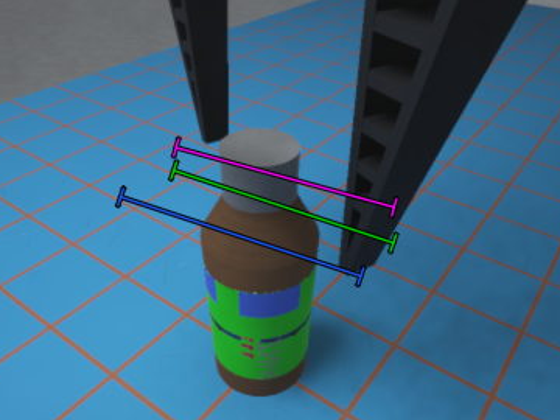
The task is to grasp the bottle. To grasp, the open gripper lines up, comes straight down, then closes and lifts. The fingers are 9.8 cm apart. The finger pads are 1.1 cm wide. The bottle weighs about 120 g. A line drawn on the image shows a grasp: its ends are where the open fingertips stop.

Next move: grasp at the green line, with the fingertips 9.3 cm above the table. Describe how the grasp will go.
It's held firmly, and lifts cleanly.
